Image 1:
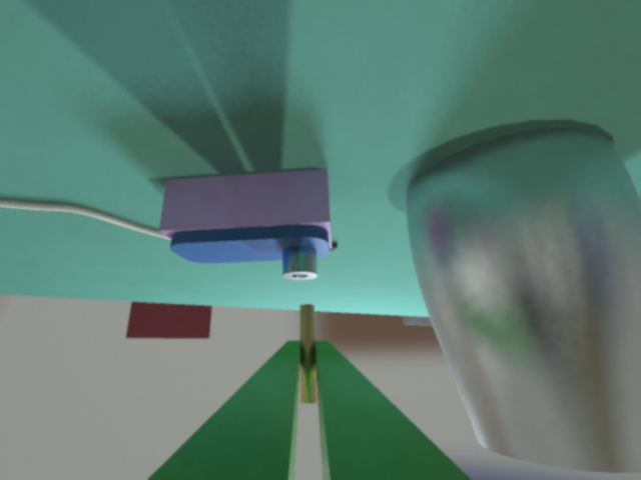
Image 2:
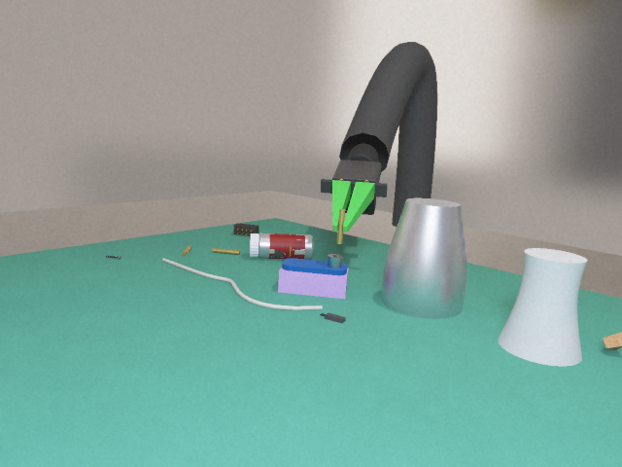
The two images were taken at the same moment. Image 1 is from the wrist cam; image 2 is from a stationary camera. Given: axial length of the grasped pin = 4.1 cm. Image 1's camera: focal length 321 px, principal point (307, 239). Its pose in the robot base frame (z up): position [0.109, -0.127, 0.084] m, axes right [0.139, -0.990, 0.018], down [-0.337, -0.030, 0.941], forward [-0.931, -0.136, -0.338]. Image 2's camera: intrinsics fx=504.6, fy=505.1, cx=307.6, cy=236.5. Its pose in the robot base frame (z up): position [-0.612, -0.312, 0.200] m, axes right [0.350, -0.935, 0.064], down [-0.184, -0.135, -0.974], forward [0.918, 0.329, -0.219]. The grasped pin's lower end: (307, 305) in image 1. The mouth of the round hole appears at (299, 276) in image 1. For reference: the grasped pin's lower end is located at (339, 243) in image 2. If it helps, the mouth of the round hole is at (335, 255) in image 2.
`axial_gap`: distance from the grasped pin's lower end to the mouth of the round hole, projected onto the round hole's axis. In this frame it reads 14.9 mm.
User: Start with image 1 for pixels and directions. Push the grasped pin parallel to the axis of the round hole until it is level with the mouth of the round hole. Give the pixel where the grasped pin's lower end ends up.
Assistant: (306, 275)

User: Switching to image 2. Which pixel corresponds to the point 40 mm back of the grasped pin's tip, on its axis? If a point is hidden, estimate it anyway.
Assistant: (342, 210)

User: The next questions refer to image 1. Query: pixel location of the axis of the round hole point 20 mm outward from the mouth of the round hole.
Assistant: (300, 317)

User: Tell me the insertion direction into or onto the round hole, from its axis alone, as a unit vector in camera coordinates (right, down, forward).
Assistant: [-0.02, -0.94, 0.34]

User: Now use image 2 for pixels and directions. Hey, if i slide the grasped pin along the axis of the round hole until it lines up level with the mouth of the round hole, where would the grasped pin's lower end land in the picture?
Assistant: (338, 255)

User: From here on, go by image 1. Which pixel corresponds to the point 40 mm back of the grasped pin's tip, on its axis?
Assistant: (308, 399)

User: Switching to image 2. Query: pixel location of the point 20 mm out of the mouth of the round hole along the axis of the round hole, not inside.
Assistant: (336, 239)

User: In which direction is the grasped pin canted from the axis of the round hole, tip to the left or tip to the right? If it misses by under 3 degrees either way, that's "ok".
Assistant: ok

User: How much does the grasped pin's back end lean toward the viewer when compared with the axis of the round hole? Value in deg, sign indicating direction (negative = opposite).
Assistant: -4

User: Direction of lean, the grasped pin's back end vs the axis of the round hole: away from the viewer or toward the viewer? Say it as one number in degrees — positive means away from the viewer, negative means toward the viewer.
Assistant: 4
